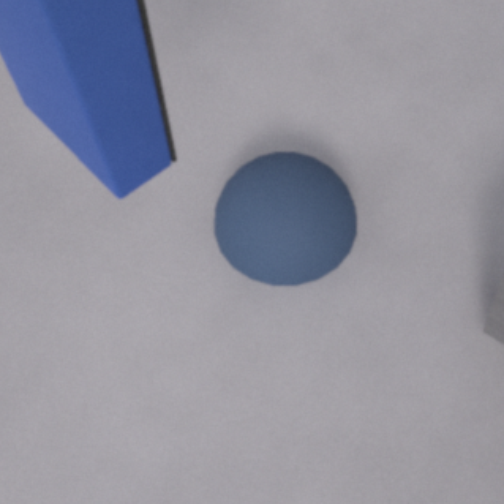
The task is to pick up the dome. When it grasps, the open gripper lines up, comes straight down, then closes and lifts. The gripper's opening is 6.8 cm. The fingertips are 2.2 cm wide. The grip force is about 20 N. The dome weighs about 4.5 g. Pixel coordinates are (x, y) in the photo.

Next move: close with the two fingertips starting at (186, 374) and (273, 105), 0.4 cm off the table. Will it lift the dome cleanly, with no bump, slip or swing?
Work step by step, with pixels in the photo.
Way in: clear.
The fingers overlap it by 1.1 cm from their tips.
Width at the pads: 2.8 cm
Once gripped, the pads press on it about 15° from head-on.
Weight: about 4.5 g
Center of mass: (285, 208), 0.6 cm horizontally from the middle of where it's gripped
The pads can hold that.
Answer: Yes.
